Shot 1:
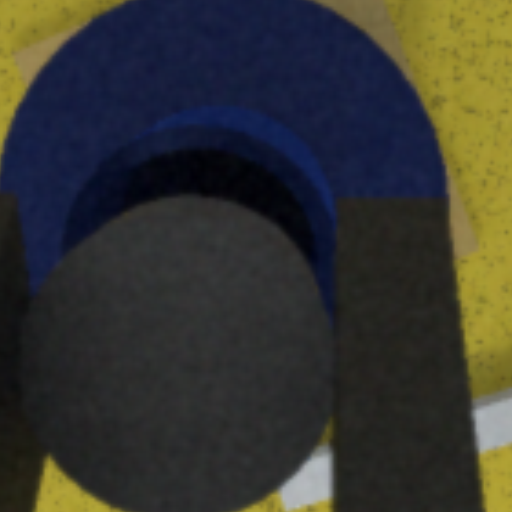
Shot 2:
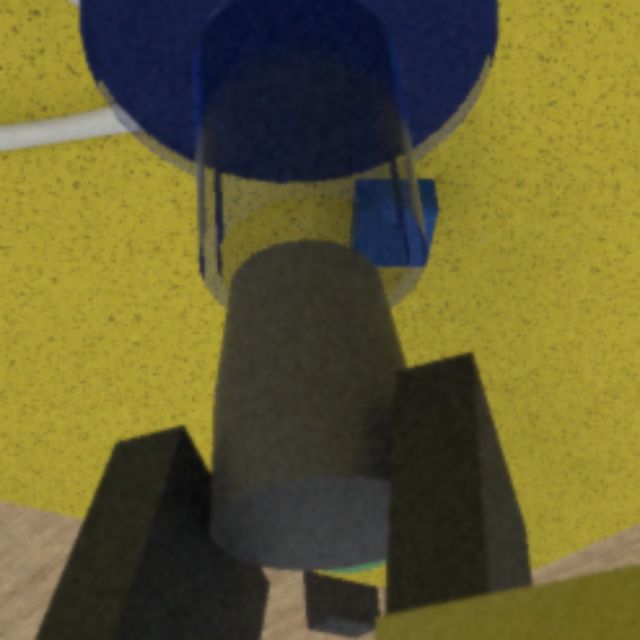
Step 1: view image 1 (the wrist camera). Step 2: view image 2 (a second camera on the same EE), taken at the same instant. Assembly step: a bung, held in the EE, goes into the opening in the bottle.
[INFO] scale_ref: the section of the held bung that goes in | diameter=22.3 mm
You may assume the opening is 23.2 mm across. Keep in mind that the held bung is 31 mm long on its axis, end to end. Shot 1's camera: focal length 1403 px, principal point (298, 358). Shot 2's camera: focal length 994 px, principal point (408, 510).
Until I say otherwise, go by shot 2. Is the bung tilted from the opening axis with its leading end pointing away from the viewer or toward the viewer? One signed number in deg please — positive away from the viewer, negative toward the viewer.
0

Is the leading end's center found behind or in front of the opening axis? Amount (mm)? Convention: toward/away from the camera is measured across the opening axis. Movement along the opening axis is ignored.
1 mm in front

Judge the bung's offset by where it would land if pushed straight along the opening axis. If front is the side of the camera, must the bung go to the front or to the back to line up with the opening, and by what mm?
To the back, 1 mm.

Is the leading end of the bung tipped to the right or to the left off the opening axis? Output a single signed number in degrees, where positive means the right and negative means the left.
1

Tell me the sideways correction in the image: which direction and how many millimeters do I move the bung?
Right, 1 mm

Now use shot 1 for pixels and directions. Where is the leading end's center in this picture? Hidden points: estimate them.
(203, 293)

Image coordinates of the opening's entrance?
(200, 266)

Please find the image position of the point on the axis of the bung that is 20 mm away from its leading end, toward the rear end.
(188, 339)

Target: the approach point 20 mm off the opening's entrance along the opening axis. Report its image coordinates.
(182, 306)

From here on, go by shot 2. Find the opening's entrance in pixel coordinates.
(314, 264)

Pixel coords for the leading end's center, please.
(306, 290)

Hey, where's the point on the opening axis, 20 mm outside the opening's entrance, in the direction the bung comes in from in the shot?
(327, 405)

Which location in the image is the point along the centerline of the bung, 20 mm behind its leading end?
(317, 438)

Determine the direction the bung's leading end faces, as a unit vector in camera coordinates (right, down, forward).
[-0.10, -0.90, 0.42]

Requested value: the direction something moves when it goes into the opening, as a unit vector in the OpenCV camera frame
[-0.11, -0.90, 0.42]

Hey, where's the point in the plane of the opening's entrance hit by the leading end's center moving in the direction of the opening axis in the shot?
(304, 257)

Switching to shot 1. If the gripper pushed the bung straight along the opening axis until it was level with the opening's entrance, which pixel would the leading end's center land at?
(207, 283)
